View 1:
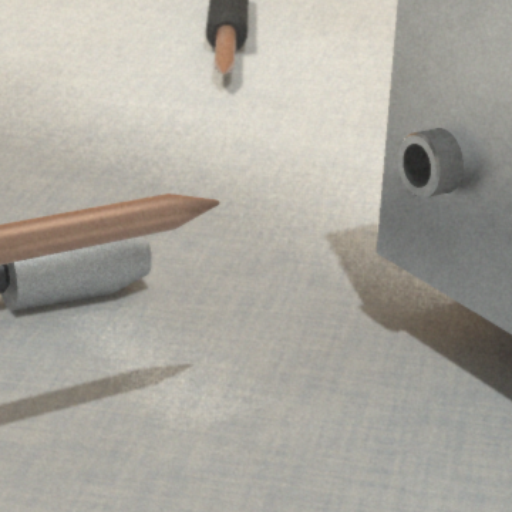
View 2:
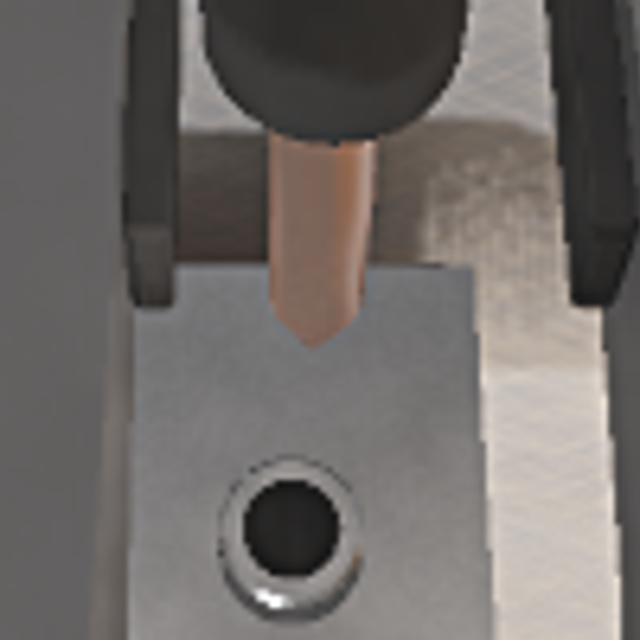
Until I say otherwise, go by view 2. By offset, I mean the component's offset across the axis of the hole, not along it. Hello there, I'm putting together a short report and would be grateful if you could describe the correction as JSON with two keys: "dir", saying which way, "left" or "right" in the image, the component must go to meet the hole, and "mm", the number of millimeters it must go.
{"dir": "left", "mm": 0.8}
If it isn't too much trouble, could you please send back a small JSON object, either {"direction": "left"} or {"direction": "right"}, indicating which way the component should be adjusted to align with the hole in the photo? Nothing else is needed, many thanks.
{"direction": "left"}
